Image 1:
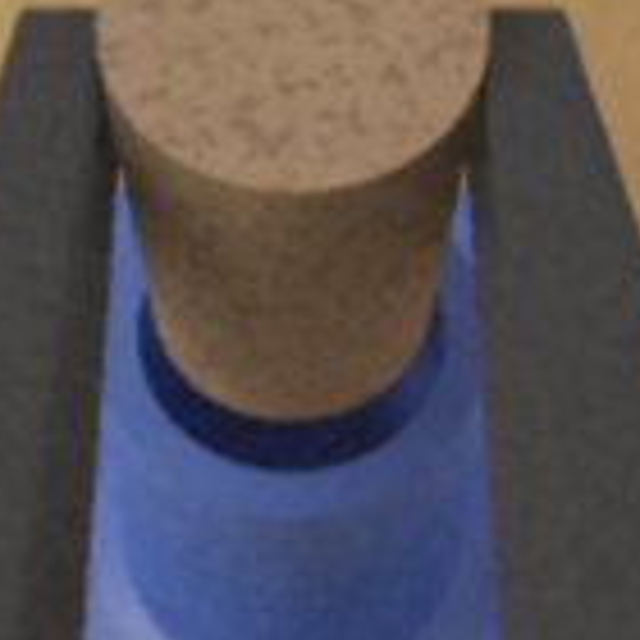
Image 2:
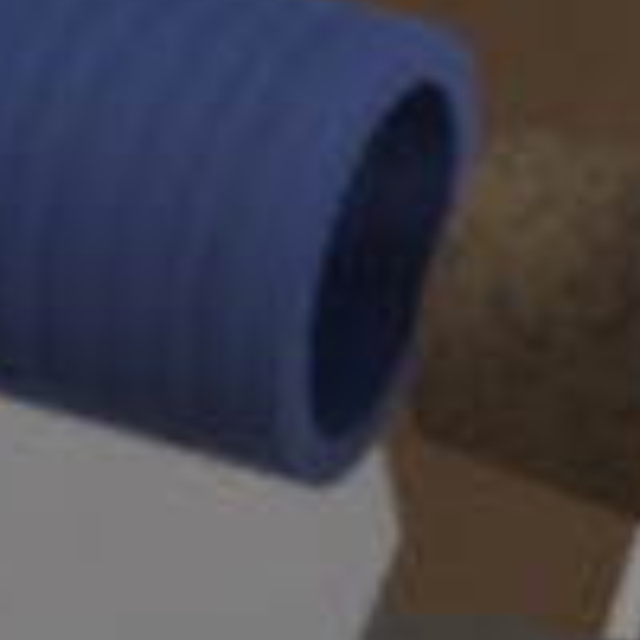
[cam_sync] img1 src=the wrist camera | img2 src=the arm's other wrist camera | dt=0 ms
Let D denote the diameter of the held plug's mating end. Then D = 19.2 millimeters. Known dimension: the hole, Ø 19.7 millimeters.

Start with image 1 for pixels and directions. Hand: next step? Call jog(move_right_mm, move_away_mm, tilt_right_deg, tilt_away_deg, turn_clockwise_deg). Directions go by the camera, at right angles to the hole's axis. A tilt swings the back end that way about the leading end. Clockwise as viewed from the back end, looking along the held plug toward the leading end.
jog(0.0, 0.1, 0, 0, 0)
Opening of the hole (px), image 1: (291,329)
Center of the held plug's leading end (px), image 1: (291,291)
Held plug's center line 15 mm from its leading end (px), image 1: (292,163)
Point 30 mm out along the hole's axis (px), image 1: (290,64)
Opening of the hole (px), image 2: (385,259)
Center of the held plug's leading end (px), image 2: (474,285)
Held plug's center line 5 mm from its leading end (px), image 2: (563,310)
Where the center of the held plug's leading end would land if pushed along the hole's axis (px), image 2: (385,260)
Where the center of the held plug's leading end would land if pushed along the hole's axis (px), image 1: (291,330)
